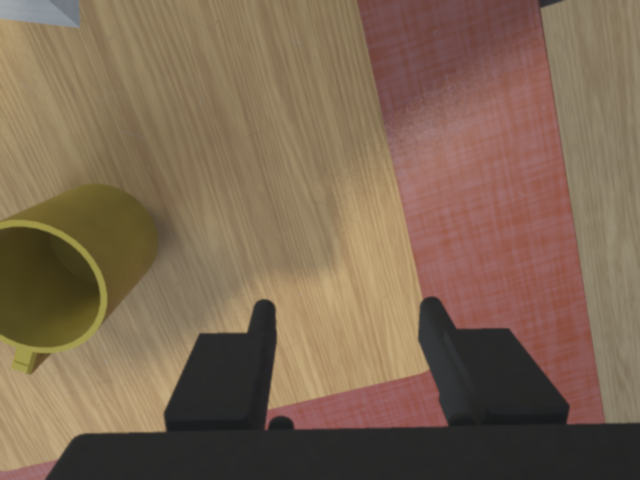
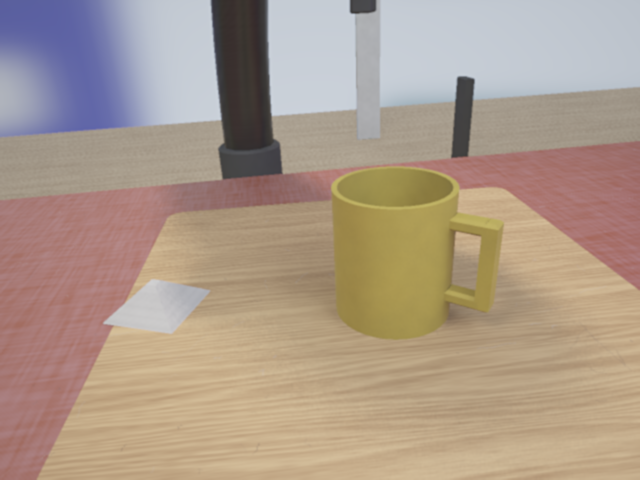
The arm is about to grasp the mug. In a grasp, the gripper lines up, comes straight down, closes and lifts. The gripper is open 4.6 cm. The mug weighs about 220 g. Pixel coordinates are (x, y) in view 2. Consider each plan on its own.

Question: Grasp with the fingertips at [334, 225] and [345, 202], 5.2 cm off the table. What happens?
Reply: A finger hits the mug on the way in.

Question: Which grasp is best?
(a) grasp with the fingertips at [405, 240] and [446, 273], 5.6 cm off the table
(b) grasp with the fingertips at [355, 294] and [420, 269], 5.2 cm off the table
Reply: (a)

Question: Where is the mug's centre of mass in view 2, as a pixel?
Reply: [401, 259]
